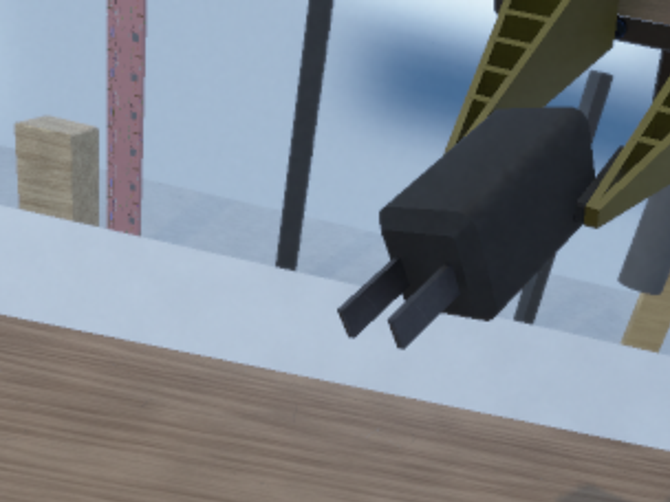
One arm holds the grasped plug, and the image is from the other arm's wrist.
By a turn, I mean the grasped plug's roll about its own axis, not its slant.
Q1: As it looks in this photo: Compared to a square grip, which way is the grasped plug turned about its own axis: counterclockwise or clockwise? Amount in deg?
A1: counterclockwise, 16 deg

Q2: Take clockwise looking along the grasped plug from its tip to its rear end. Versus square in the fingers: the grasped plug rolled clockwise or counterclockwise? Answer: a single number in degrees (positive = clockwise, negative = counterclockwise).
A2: -16

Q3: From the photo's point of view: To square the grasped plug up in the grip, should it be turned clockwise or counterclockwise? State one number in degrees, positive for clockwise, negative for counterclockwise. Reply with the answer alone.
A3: +16

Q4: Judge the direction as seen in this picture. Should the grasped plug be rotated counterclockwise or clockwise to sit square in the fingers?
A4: clockwise
